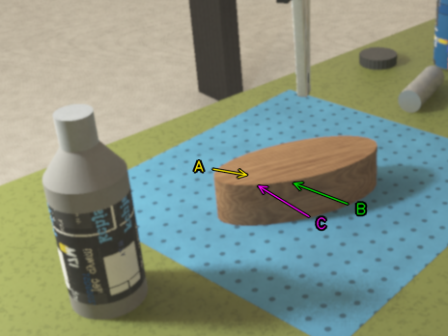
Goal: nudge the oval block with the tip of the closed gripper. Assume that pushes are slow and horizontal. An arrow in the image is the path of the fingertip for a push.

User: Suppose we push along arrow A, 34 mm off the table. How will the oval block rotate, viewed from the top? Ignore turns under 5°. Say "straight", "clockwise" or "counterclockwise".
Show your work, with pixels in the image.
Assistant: The push goes from (213, 169) to (246, 174).
In the image, it goes mostly right.
The center of mass is at (298, 179). Projected to the push's height, it's at (298, 168).
The push's line passes below the center of mass.
Pushing right, below the center of mass, turns it counterclockwise.
Answer: counterclockwise
